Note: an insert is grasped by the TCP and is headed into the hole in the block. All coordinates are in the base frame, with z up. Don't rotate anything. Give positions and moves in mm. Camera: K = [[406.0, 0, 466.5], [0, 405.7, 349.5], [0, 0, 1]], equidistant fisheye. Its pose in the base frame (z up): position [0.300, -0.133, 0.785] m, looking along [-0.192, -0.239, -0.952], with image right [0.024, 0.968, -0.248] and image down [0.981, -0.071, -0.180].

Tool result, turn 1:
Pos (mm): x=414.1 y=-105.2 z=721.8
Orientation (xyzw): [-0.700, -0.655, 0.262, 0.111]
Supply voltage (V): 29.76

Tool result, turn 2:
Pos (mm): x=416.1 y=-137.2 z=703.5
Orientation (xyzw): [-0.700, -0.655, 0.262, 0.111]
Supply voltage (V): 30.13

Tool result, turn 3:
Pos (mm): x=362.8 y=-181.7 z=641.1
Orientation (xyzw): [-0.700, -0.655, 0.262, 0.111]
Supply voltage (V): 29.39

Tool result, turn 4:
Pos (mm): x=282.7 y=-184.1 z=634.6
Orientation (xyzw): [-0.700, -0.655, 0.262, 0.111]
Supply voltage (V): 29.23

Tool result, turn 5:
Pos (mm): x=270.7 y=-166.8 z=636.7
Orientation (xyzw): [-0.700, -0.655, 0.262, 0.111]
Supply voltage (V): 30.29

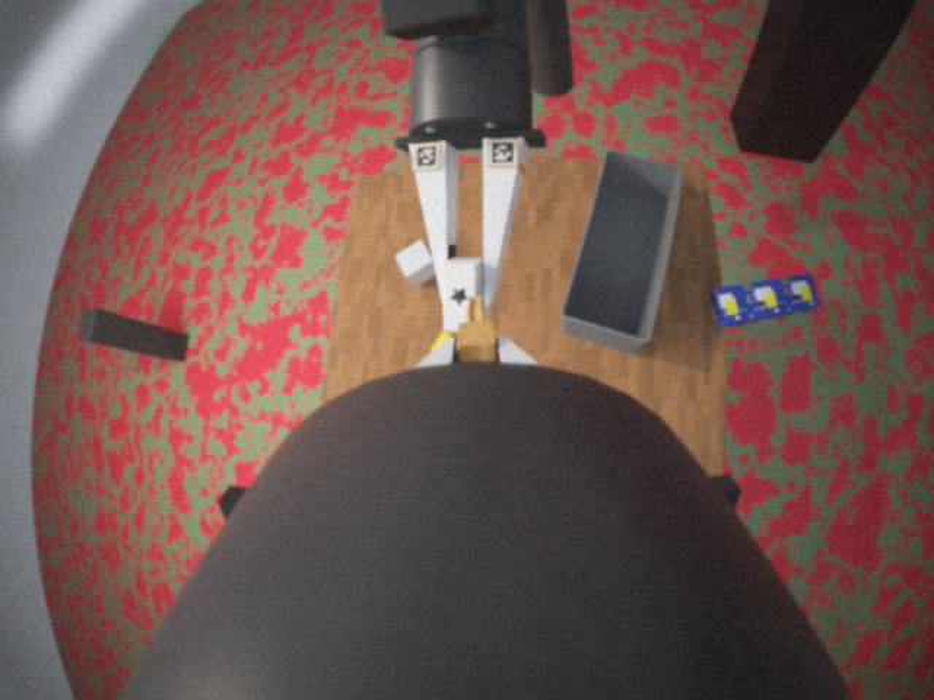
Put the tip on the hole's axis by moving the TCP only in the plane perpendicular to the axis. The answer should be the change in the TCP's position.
x=-4.3 y=-8.8 z=1.7
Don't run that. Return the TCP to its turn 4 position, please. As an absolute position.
x=282.7 y=-184.1 z=634.6
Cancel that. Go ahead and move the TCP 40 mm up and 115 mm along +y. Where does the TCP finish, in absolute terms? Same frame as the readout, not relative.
x=270.7 y=-51.8 z=676.7
